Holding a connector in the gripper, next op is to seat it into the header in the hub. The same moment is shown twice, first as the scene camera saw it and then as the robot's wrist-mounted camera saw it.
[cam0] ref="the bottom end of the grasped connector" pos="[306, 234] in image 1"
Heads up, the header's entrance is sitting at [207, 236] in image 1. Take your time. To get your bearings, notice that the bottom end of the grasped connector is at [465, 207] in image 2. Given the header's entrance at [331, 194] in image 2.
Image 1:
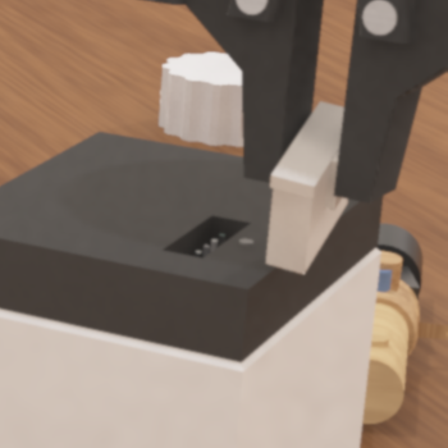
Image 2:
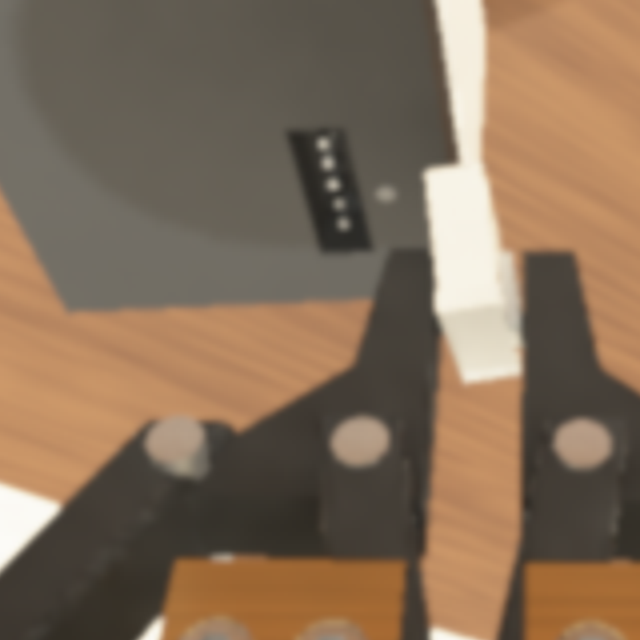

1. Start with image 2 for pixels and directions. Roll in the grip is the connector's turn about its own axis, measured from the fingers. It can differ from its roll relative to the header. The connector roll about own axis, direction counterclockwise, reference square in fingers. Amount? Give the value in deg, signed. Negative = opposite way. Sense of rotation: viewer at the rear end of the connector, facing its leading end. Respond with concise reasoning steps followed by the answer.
Across its leading end, its midline runs from [439, 211] to [491, 203]
Square in the fingers, that would run from [439, 209] to [491, 204]
So it's rolled about 5° counterclockwise
Answer: +5

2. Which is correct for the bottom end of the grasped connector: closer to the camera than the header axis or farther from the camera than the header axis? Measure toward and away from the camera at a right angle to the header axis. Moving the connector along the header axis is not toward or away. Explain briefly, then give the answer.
Image 2: leading end at [465, 207], header at [331, 194]
Image 1: leading end at [306, 234], header at [207, 236]
Let g be the gap along the axis, d the offset away from image 2's camera, and s the offset to the right in image 2
s ≈ 14.2 mm
In image 2 it looks -1.0 mm out along the axis: 0.71 g + 0.7 d - 0.06 s = -1.0
In image 1 it looks 1.3 mm out along the axis: 0.95 g - 0.26 d - 0.18 s = 1.3
Solving: g = 3.1 mm, d = -3.4 mm
Answer: closer

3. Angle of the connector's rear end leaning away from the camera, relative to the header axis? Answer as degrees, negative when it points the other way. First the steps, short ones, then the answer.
Leading end at [465, 207]
10 mm back along its center line: [475, 293]
If it were straight, that would be at [461, 278]
The difference has a component of 17.5 px farther from the camera
At about 6.59 px/mm, that's 17.5 / 6.59 = 2.7 mm
Its rear end leans asin(2.7 / 10) = 16° that way, so its leading end points closer to the camera
Answer: +16

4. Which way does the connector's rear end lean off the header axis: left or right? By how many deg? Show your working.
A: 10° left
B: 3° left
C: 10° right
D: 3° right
Leading end at [465, 207]
10 mm back along its center line: [475, 293]
If it were straight, that would be at [461, 278]
The difference has a component of 17.3 px right
At about 9.95 px/mm, that's 17.3 / 9.95 = 1.7 mm
Its rear end leans asin(1.7 / 10) = 10° that way, so its leading end points left
Answer: C

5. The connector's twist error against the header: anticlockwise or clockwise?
The twist error is anticlockwise.

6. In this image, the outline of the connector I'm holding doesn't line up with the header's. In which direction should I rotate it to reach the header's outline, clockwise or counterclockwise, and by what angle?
Clockwise, 2°.
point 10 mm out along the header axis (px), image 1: [212, 169]
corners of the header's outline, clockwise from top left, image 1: [161, 250], [212, 215], [251, 222], [202, 258]
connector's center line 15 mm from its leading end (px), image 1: [317, 146]
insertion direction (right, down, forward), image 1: [-0.02, 0.94, 0.35]
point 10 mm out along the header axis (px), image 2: [320, 263]
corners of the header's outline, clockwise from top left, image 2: [284, 130], [344, 127], [374, 251], [320, 254]
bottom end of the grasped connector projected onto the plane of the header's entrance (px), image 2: [466, 187]
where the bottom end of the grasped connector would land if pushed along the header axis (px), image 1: [304, 254]
